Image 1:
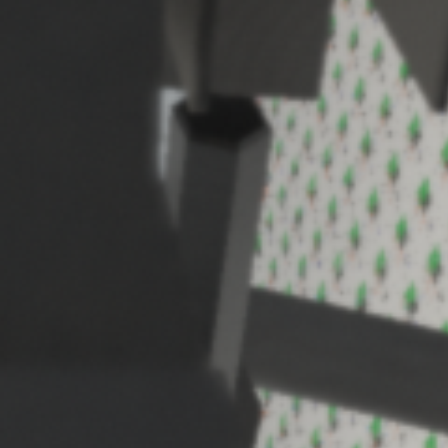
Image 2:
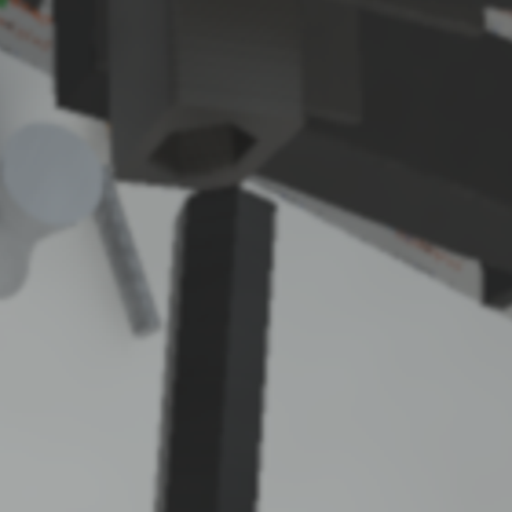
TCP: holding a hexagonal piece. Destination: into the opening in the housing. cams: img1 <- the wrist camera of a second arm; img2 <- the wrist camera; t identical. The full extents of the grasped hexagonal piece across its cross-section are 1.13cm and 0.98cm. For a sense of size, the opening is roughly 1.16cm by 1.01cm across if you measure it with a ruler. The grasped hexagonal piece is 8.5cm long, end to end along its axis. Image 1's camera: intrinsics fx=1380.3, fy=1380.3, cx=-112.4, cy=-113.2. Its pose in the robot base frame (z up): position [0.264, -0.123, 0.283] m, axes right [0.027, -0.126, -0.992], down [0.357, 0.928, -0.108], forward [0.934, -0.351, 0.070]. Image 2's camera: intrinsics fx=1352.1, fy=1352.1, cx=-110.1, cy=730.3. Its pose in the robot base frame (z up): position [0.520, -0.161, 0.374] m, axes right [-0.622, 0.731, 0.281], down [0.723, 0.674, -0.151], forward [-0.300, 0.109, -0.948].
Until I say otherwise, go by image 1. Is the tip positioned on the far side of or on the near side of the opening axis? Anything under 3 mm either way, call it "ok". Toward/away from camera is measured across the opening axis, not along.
ok
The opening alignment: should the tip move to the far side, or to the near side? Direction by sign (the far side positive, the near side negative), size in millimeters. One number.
2
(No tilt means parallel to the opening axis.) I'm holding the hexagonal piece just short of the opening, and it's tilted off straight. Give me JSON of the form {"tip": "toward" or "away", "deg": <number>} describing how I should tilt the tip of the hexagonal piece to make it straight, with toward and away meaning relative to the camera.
{"tip": "away", "deg": 6}
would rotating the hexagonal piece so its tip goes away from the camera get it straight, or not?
yes
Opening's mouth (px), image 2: (203, 152)
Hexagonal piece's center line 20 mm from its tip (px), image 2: (213, 386)
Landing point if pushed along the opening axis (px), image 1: (227, 64)
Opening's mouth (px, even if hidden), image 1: (232, 54)
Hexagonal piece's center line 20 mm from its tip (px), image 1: (205, 244)
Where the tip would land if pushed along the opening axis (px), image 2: (223, 151)
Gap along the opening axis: 6 mm
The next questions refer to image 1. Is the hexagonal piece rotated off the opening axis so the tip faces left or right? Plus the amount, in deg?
1 deg right
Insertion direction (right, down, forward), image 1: [-0.01, -0.89, -0.45]
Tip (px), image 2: (225, 206)
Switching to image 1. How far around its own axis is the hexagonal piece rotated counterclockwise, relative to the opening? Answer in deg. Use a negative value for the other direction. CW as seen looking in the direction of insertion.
13
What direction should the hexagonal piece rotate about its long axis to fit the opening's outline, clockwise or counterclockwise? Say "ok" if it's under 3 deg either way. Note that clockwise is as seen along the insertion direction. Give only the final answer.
Clockwise
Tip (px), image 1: (222, 112)
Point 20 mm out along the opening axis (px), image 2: (208, 332)
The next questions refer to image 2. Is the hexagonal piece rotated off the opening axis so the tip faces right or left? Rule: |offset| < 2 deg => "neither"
Right
